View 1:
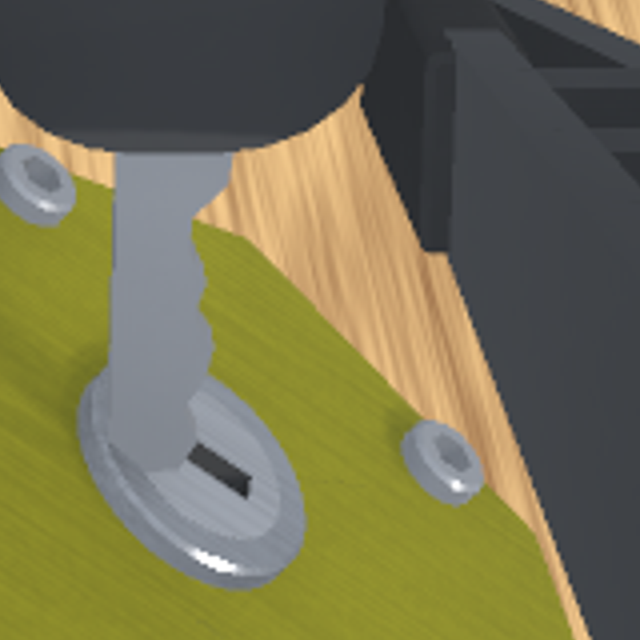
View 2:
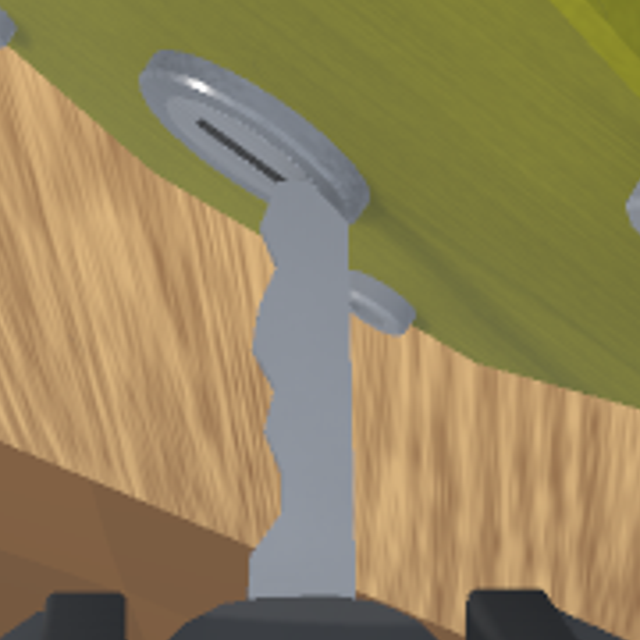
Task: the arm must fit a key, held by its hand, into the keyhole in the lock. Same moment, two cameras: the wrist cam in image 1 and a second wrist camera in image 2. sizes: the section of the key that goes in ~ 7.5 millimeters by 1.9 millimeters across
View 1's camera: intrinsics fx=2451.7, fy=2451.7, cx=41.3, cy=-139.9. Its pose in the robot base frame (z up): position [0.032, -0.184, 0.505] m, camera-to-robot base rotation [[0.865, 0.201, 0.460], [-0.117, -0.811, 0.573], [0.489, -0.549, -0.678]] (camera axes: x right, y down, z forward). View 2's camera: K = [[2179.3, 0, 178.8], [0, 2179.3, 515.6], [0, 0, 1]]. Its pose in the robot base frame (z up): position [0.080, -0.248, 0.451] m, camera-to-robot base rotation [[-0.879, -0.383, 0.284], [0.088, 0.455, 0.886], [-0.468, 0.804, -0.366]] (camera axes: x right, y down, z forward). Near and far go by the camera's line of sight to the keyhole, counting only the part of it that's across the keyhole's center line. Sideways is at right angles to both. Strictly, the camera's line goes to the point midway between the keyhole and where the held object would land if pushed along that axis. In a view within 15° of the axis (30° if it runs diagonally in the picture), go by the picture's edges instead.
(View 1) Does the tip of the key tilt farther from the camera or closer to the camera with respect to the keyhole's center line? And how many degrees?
Farther, 22°
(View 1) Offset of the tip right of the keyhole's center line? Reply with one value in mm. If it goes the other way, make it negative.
-1.9
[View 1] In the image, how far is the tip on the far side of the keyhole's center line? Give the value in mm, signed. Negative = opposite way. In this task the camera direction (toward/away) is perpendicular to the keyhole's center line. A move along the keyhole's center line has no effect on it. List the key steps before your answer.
View 1: tip at (161, 460), keyhole at (203, 457)
View 2: tip at (293, 185), keyhole at (244, 154)
Let g be the gap along the axis, d the offset away from view 1's camera, and s the offset to the right in view 1
s ≈ -1.9 mm
In view 1 it looks -2.2 mm out along the axis: 0.83 g + 0.56 d = -2.2
In view 2 it looks 4.1 mm across the axis (right is positive): -0.47 d - 0.88 s = 4.1
Solving: g = 0.8 mm, d = -5.2 mm
Answer: -5.2
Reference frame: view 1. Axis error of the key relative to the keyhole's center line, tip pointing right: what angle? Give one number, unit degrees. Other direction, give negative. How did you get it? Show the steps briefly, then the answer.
Tip at (161, 460)
30 mm back along its center line: (176, 129)
If it were straight, that would be at (434, 183)
The difference has a component of 215.9 px left
At about 16.06 px/mm, that's 215.9 / 16.06 = 13.4 mm
Its tail end leans asin(13.4 / 30) = 27° that way, so its tip points right
Answer: 27
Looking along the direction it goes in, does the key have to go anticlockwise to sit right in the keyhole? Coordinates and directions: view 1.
No
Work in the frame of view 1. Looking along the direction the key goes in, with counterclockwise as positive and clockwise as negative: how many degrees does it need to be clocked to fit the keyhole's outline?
-13°
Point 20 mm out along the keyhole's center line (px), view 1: (377, 282)
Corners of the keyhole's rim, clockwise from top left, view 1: (158, 414), (251, 476), (247, 501), (153, 438)
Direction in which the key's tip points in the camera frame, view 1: [0.00, 0.83, 0.56]
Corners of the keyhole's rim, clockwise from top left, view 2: (194, 123), (202, 117), (294, 184), (285, 189)
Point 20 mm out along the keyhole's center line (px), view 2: (91, 383)
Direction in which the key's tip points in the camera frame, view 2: [-0.01, -0.99, 0.12]
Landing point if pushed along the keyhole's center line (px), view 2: (299, 176)
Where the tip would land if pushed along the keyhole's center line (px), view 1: (154, 466)
